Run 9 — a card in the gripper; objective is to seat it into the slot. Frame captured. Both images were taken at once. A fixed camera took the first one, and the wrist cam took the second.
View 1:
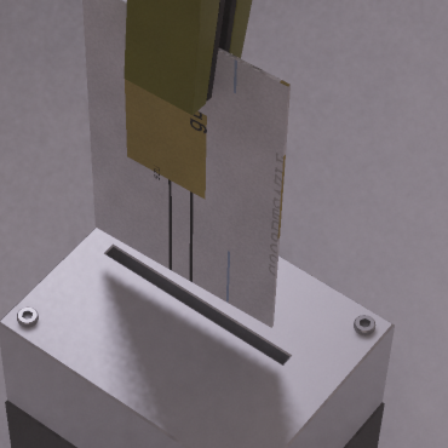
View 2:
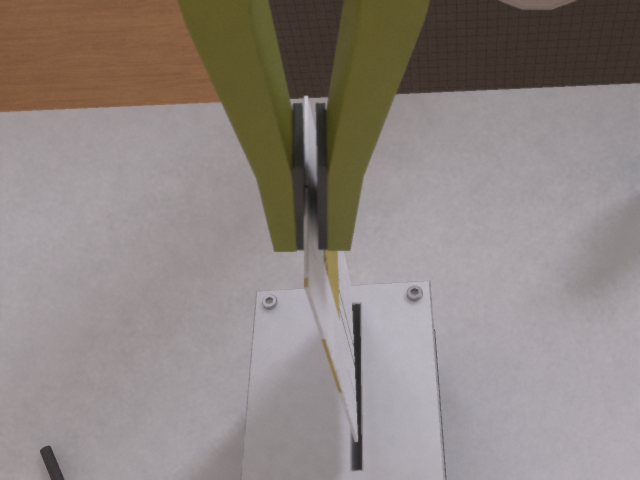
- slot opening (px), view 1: [195, 303]
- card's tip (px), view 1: [182, 275]
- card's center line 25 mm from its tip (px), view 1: [182, 212]
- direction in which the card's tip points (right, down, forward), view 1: [0.01, 0.59, 0.80]
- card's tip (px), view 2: [352, 357]
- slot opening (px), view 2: [356, 380]
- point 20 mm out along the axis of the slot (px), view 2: [348, 352]
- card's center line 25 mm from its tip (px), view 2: [342, 318]
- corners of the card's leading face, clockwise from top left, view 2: [348, 287], [351, 286], [357, 437], [354, 437]
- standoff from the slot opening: 0.81 cm
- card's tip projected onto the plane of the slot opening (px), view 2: [355, 368]
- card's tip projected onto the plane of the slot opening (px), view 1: [182, 295]
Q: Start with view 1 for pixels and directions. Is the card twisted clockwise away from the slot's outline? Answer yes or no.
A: No
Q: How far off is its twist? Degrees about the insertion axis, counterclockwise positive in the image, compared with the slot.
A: +2
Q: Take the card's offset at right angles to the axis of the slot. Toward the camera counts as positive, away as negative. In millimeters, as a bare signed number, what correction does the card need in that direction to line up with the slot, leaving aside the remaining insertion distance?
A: 2.5
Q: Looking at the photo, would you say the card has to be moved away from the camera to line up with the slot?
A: No
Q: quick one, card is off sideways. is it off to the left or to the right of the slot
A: to the left
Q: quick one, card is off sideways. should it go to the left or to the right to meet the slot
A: to the right
